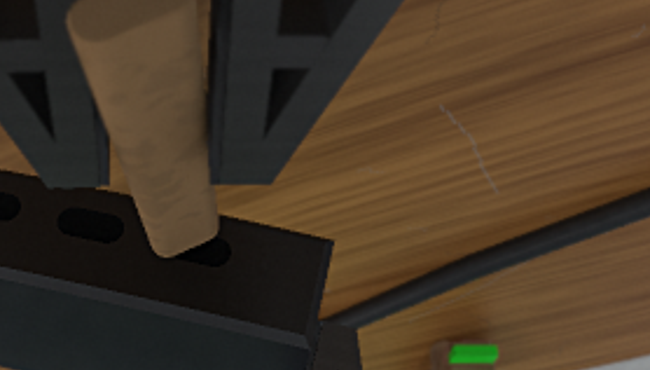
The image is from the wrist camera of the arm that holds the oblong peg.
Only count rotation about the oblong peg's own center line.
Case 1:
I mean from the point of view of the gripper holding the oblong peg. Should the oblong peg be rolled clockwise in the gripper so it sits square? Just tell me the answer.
Yes

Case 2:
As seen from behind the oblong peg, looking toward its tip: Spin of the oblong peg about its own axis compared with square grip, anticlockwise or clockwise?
Anticlockwise

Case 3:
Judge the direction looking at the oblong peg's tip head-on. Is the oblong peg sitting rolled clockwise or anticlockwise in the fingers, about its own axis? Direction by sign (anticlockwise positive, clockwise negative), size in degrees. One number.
-23

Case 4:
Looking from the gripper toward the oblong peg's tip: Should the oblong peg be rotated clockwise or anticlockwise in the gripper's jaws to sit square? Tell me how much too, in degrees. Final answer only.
23° clockwise
